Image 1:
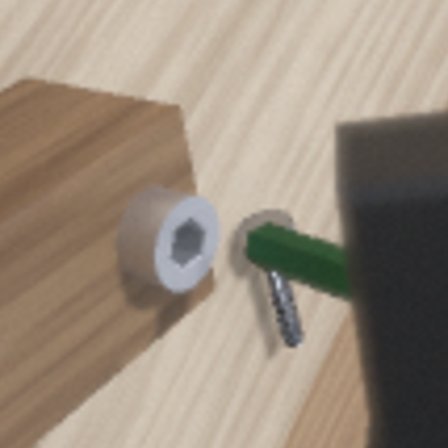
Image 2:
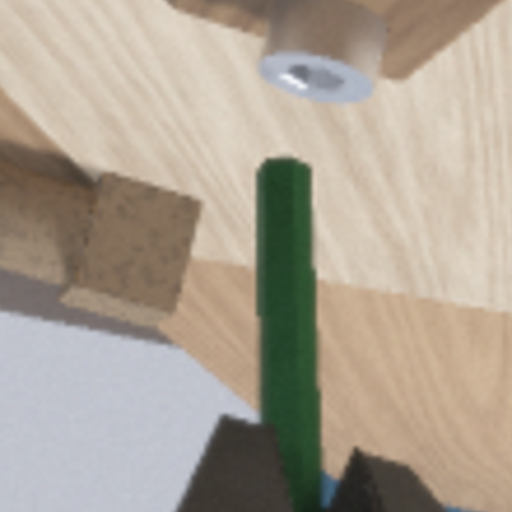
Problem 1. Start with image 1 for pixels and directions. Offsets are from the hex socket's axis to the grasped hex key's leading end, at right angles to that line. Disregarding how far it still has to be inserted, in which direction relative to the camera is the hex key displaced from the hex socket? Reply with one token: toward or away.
away
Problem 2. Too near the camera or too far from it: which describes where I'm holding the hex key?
Too far from it.
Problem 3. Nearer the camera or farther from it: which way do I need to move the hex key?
Nearer the camera.
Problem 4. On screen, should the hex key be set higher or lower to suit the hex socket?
lower
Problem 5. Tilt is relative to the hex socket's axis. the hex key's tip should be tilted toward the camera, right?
yes
